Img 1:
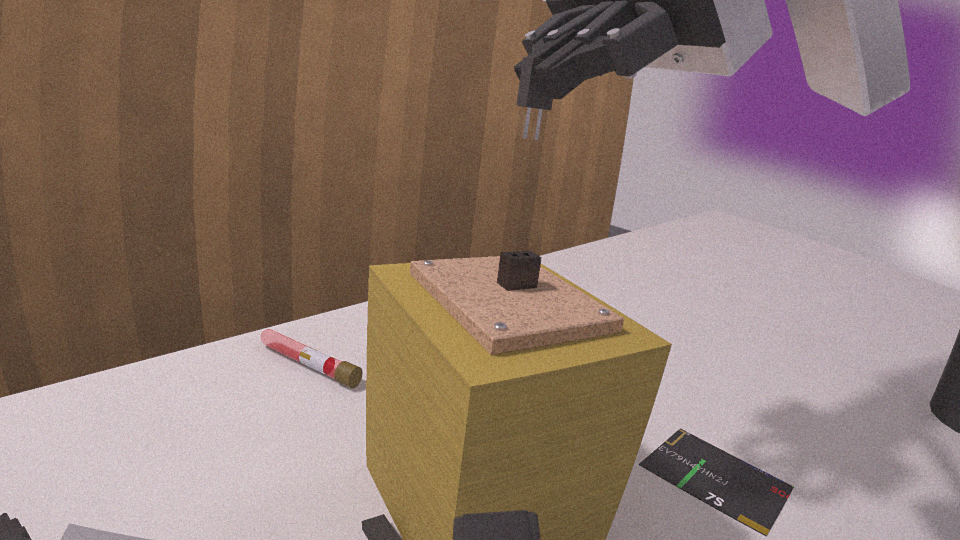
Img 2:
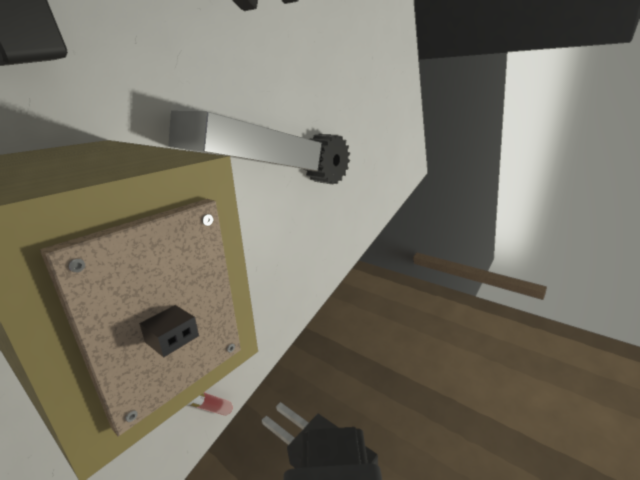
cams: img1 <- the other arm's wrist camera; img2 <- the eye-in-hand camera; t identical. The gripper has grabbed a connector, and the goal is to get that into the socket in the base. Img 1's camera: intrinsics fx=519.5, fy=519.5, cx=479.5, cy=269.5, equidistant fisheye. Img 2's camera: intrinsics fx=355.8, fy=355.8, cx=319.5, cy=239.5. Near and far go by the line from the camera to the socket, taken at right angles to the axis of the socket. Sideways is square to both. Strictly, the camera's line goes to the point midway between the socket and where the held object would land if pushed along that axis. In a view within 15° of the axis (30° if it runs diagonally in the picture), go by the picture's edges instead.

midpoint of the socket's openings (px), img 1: [521, 254]
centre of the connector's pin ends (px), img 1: [529, 138]
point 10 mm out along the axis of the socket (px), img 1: [524, 228]
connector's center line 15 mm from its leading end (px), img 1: [535, 97]
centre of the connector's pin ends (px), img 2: [271, 412]
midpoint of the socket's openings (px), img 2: [179, 336]
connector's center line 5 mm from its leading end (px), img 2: [285, 423]
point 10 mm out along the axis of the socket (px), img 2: [197, 349]
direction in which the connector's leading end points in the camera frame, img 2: [-0.76, -0.23, 0.61]
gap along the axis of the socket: 0.042 m
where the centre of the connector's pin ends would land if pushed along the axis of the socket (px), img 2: [183, 347]
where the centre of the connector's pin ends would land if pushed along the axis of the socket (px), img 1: [514, 250]

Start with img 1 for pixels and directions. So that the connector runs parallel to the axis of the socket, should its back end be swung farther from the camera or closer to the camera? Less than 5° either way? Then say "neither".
neither

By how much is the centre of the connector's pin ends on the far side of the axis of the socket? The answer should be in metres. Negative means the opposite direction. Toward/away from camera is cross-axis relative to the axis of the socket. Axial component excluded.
0.004

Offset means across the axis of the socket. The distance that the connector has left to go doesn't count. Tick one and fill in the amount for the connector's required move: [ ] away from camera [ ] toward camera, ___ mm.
Toward camera, 4 mm

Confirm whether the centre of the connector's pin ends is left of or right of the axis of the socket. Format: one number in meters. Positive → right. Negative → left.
-0.003

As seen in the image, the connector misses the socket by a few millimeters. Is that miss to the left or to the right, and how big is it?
To the left, 3 mm

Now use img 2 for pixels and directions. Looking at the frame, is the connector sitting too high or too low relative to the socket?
Too low

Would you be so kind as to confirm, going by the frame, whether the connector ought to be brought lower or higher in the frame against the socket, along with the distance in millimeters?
Higher, 2 mm

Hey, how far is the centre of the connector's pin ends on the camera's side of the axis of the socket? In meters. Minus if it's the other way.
-0.004
